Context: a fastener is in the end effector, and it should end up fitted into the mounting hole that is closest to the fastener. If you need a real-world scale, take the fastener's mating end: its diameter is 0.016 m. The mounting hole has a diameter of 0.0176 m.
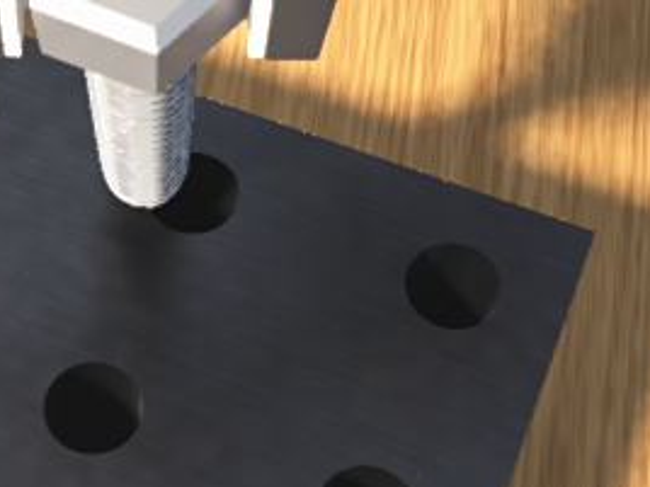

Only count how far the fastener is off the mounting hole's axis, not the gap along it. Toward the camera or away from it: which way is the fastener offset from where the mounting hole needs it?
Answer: Away
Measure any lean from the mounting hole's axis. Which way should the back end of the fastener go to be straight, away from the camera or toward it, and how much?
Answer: Away from the camera, 19 degrees.
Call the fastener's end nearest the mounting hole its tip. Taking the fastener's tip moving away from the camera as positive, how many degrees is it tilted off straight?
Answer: 19°
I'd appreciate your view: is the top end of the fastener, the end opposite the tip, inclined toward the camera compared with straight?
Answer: Yes
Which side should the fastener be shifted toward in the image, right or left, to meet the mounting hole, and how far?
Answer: Right, 9.1 mm
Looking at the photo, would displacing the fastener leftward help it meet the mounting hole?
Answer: No
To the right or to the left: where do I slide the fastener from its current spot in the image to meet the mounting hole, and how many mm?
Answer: To the right, 9.1 mm
